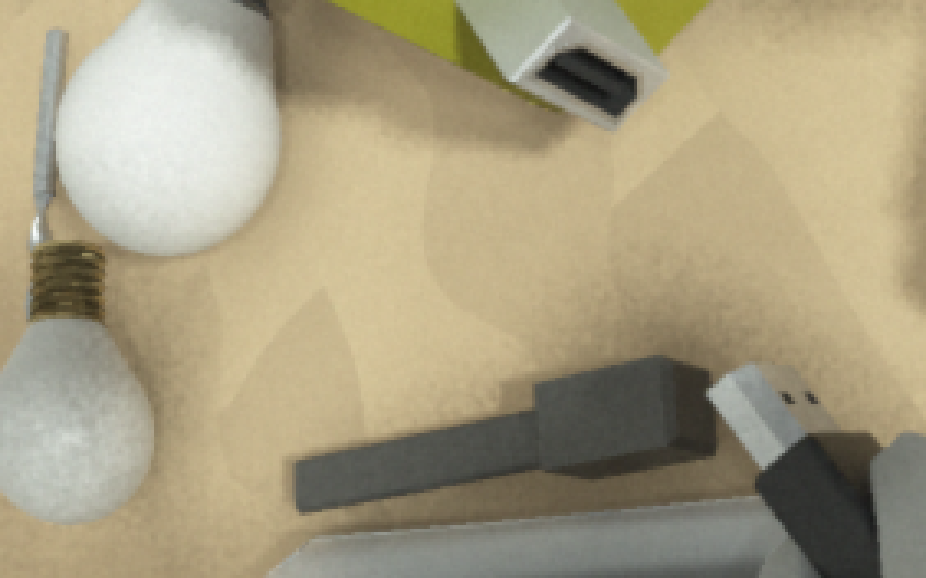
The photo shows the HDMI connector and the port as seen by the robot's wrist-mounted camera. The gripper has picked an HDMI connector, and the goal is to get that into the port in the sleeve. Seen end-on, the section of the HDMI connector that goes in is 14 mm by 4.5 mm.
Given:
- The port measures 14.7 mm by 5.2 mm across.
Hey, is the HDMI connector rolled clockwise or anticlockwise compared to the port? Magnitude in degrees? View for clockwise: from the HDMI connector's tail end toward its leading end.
1° clockwise
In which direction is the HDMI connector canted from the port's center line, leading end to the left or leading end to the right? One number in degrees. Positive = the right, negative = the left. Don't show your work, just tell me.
-1
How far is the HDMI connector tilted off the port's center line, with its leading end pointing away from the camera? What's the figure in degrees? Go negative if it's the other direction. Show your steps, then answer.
Leading end at [753, 377]
10 mm back along its center line: [818, 463]
If it were straight, that would be at [813, 460]
The difference has a component of 8.3 px further from the camera
At about 4.28 px/mm, that's 8.3 / 4.28 = 1.9 mm
Its tail end leans asin(1.9 / 10) = 11° that way, so its leading end points nearer to the camera
So: -11
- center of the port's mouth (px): [593, 80]
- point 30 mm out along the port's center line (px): [741, 286]
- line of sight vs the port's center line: 52°
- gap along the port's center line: 38.8 mm
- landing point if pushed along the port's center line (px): [559, 99]
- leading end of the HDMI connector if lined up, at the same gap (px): [791, 354]
